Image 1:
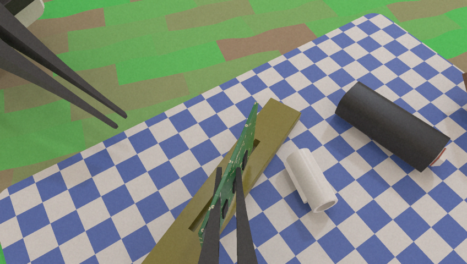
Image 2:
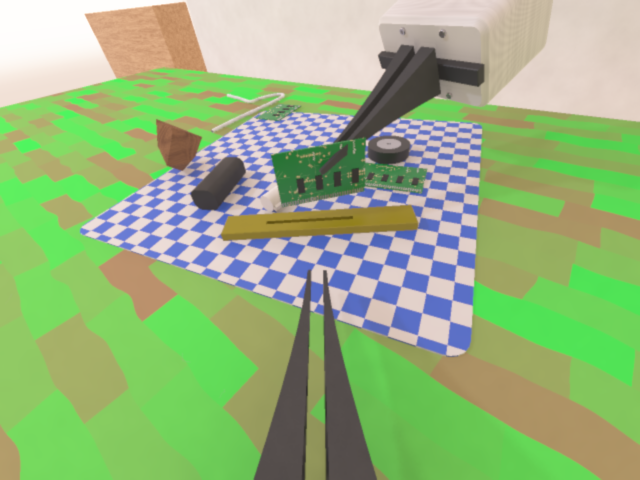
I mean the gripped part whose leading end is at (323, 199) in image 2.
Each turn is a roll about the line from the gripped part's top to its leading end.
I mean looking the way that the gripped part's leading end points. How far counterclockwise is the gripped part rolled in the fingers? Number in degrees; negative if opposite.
-20

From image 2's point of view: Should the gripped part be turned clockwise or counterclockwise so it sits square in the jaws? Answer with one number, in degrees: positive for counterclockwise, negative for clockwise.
20

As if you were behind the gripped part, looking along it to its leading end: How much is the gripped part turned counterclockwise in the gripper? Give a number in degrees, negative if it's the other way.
-20
